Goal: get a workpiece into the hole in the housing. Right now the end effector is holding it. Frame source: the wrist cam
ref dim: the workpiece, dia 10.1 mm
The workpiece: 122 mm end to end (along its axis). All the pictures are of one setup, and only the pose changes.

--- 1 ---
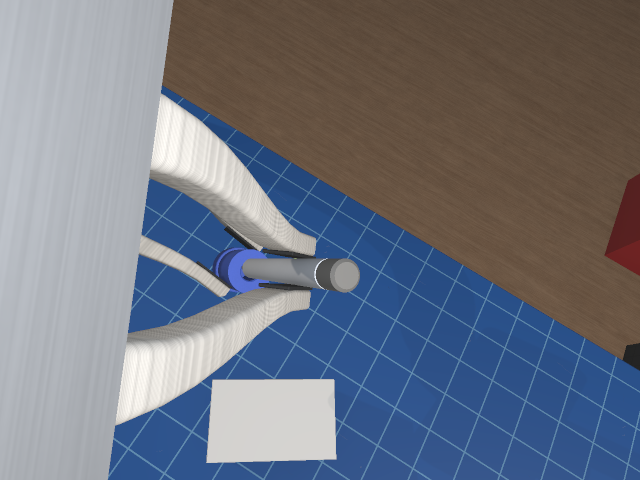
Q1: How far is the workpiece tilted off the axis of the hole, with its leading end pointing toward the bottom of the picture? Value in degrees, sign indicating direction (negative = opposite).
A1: 1
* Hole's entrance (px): [250, 271]
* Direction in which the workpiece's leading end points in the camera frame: [-0.41, 0.03, 0.91]
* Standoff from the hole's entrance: 2 mm

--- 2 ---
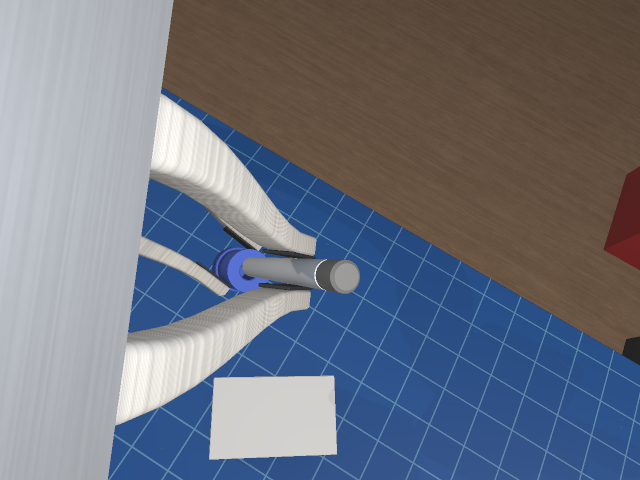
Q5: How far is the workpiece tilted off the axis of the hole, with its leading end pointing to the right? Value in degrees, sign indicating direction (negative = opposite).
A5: 0
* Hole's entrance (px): [249, 270]
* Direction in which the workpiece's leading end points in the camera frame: [-0.41, 0.02, 0.91]
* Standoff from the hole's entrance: 7 mm

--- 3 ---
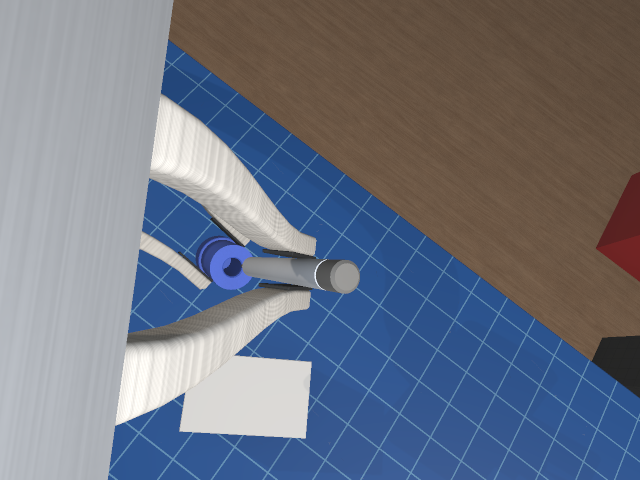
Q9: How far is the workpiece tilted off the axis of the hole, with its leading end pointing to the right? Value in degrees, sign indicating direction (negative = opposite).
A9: 0
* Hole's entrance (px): [232, 267]
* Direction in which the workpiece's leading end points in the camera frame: [-0.41, 0.02, 0.91]
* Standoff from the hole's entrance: 1 mm
